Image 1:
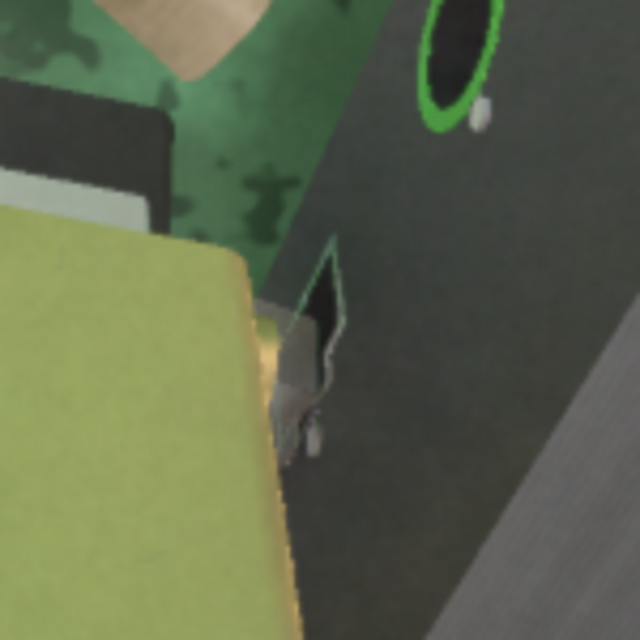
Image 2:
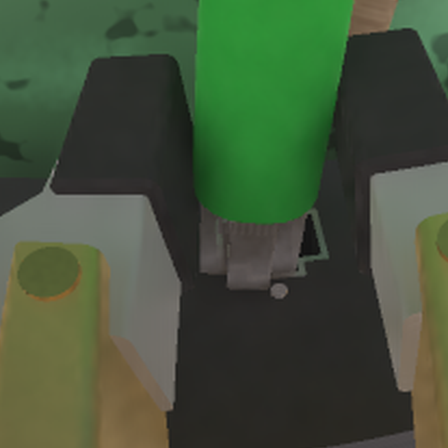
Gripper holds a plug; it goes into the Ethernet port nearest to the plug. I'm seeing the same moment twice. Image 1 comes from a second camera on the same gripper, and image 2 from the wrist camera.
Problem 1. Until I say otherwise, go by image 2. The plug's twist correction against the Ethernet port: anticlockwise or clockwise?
The twist correction is anticlockwise.
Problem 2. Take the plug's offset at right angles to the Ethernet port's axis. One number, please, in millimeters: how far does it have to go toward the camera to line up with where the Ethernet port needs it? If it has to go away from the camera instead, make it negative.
-3 mm
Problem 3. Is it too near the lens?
Yes
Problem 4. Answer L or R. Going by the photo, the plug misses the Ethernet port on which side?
L
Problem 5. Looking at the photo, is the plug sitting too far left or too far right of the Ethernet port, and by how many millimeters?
Too far left, 3 mm
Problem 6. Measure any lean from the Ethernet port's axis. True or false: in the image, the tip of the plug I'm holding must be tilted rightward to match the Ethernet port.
True
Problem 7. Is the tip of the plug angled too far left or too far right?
Too far left
